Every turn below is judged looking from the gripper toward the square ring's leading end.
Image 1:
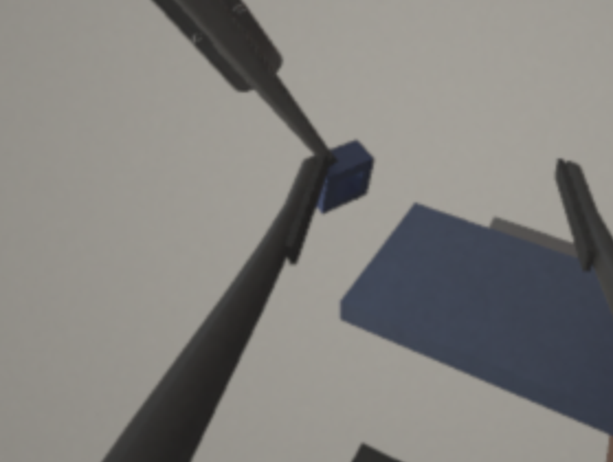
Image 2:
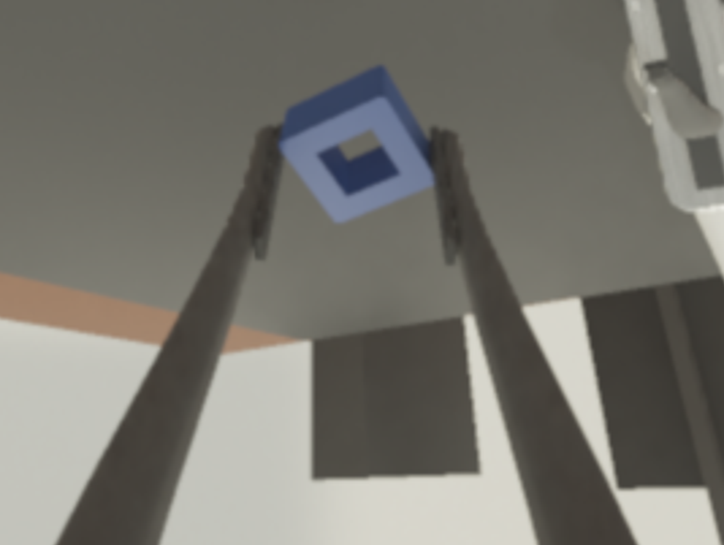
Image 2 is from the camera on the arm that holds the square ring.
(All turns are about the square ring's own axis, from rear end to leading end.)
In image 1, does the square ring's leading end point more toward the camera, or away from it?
toward
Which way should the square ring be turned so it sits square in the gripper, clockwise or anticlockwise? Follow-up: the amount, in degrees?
30° clockwise
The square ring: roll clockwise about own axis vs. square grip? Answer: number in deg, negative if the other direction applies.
-30
